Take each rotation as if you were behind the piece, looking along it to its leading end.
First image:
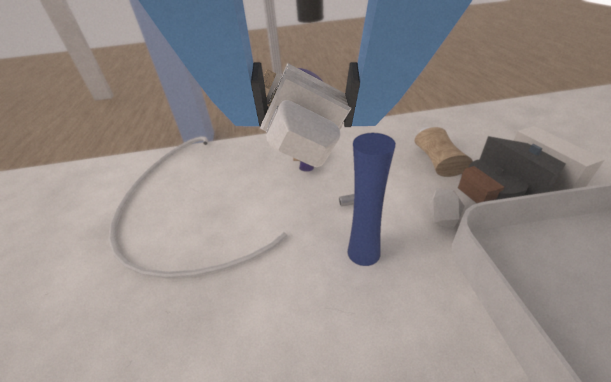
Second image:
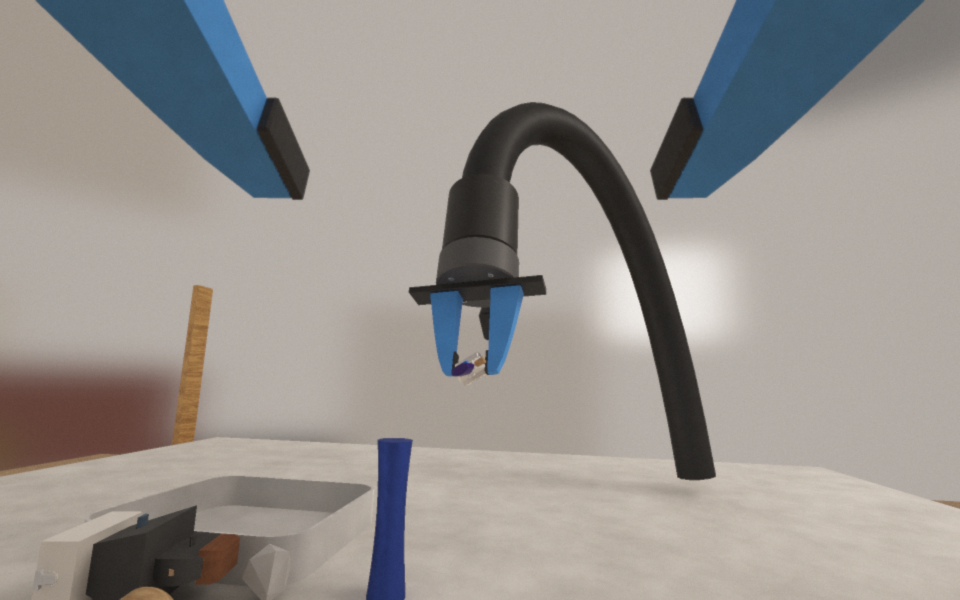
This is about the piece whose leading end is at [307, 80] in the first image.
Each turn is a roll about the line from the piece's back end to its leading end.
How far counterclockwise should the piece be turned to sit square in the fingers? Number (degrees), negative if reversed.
27

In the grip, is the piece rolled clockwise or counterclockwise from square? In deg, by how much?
clockwise, 27°
